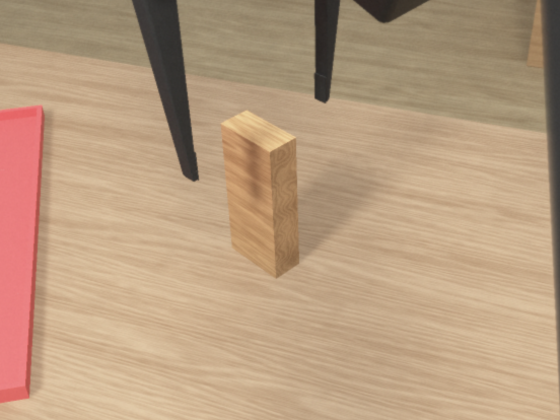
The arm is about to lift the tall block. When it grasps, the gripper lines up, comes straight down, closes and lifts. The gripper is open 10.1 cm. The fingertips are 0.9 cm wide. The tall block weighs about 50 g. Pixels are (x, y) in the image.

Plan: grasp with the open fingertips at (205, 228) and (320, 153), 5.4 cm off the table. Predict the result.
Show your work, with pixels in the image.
Way in: clear.
The fingers overlap it by 4.3 cm from their tips.
Width at the pads: 2.0 cm
Once gripped, the pads press on it head-on.
Weight: about 50 g
Center of mass: (261, 196), 0.2 cm horizontally from the middle of where it's gripped
The pads can hold that.
Answer: It's held firmly, and lifts cleanly.
